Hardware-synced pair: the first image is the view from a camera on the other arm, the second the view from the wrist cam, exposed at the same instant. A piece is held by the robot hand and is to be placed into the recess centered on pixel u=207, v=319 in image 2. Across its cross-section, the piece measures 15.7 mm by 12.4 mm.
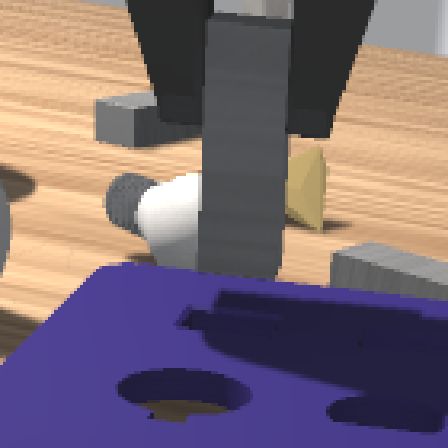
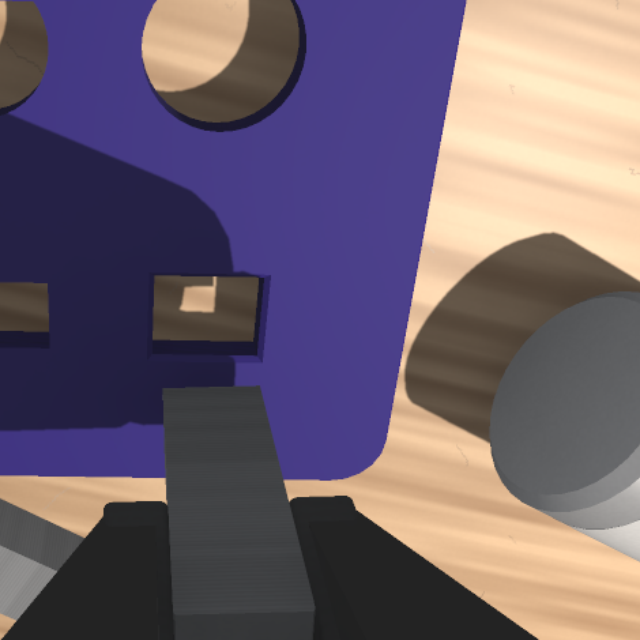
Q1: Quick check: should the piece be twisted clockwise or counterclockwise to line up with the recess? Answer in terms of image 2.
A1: clockwise
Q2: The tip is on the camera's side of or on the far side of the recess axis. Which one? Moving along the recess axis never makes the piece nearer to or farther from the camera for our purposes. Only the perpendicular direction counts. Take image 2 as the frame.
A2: Far side
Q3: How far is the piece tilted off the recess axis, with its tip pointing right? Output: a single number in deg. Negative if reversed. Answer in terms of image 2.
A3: 0
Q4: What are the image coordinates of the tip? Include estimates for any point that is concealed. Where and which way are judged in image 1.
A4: (239, 268)
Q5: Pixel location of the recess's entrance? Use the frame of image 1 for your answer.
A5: (229, 320)
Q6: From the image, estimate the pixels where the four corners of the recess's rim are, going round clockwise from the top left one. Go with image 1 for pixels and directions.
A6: (192, 305), (280, 315), (268, 337), (177, 325)
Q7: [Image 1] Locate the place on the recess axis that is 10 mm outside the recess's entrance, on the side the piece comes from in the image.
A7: (232, 269)
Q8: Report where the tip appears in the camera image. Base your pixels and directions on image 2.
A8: (211, 418)
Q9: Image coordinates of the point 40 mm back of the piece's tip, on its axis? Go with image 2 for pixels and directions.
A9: (236, 604)
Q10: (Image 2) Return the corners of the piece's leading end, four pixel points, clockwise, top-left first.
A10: (162, 387), (259, 384), (257, 448), (164, 450)
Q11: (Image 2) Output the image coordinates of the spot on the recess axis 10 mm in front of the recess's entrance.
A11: (212, 348)
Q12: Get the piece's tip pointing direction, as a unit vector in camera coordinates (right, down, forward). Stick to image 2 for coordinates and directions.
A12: [0.00, -0.44, 0.90]
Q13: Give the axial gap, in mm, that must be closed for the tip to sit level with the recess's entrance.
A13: 6 mm
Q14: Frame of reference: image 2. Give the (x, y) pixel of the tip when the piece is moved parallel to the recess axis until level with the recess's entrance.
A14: (208, 398)
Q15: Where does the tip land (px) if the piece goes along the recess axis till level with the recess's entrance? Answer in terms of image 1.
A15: (238, 298)
